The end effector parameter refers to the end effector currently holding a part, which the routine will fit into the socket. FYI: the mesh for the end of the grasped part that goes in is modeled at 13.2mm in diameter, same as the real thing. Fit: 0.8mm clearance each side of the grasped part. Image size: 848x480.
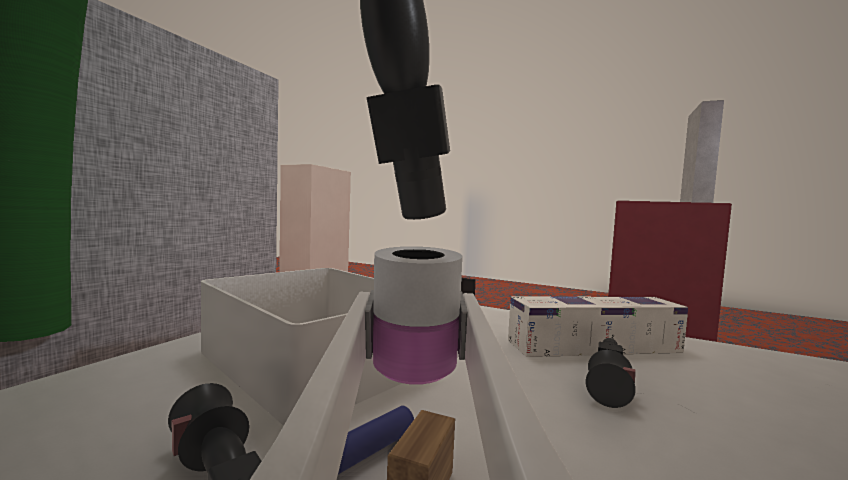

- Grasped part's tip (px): (424, 213)
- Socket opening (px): (418, 253)
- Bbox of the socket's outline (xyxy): [393, 249, 443, 258]
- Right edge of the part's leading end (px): (445, 210)
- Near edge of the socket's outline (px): (418, 258)
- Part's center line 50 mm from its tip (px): (394, 25)
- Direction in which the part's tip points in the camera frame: [0.15, 0.95, 0.29]
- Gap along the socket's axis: 12.1 mm
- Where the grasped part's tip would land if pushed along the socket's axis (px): (423, 254)
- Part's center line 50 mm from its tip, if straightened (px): (431, 32)
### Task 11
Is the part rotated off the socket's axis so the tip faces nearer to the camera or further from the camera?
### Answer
Further
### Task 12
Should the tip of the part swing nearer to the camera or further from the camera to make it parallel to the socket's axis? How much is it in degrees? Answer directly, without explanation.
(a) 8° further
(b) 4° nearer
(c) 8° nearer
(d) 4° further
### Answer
c
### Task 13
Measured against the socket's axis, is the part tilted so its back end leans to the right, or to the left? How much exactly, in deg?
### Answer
Left, 11°
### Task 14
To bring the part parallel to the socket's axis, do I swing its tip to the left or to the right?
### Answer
Left
